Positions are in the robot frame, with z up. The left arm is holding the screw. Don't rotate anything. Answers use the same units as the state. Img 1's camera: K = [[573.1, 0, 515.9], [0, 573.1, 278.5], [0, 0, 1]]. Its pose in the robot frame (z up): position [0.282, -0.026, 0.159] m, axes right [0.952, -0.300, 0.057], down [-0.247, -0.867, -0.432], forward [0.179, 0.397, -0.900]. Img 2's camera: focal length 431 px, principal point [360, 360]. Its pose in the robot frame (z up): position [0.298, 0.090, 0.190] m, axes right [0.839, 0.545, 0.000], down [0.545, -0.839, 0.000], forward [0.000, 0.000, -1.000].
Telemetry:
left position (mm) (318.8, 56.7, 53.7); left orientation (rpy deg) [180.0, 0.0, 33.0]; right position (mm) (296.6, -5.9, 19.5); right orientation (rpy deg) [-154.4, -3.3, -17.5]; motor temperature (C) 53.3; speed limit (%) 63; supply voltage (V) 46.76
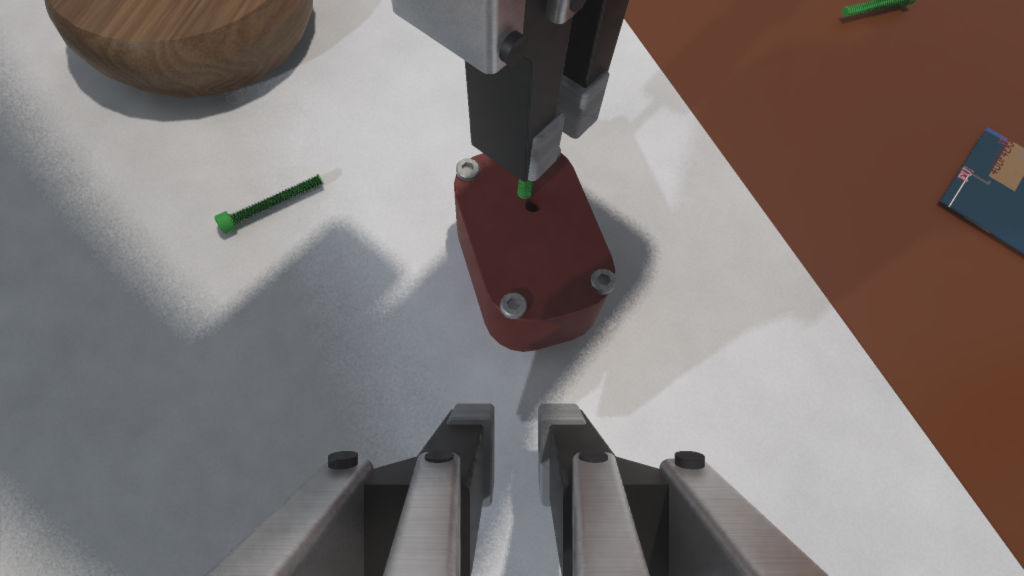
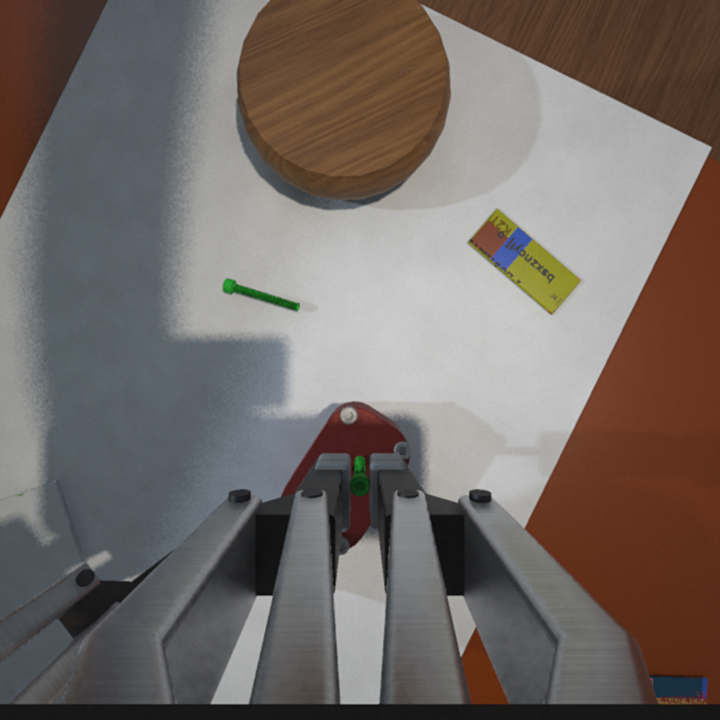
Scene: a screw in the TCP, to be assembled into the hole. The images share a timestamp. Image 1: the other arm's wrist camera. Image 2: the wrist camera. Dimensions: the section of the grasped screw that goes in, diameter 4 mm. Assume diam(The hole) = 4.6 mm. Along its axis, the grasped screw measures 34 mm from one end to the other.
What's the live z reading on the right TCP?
19.5

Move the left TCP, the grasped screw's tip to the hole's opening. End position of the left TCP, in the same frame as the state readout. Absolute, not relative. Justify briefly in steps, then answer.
Now at (318.8, 56.7, 53.7)
Move by (1.4, -3.6, -1.3)
x: 318.8 + 1.4 = 320.2
y: 56.7 - 3.6 = 53.1
z: 53.7 - 1.3 = 52.4
=> (320.2, 53.1, 52.4)

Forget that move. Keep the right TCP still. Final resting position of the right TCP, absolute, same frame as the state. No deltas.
(296.6, -5.9, 19.5)
